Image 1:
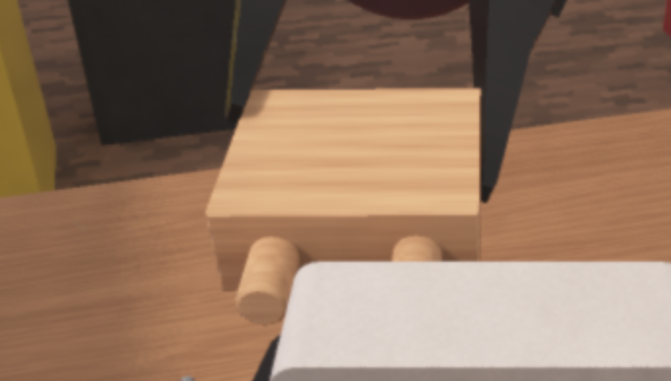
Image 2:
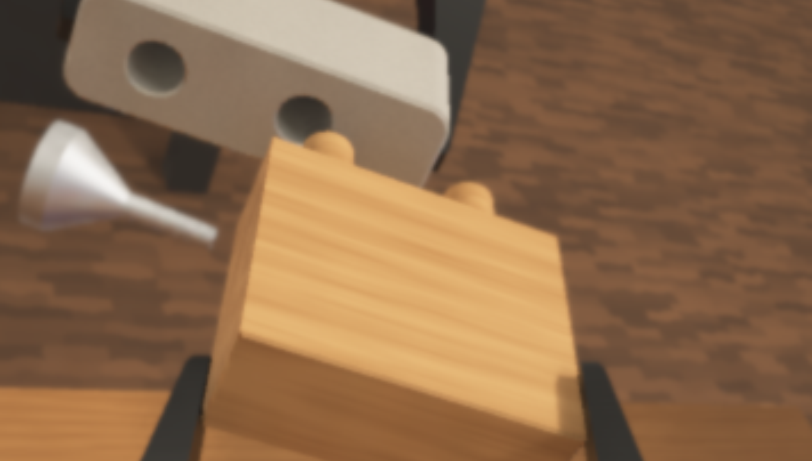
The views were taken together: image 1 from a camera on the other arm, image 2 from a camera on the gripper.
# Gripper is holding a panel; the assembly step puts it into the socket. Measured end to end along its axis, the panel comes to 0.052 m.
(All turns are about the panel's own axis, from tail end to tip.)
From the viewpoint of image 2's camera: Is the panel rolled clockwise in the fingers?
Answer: Yes

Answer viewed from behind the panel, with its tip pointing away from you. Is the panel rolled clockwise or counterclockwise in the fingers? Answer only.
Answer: Clockwise

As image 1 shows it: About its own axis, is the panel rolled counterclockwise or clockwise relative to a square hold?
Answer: Counterclockwise

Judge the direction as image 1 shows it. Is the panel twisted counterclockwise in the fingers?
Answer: Yes
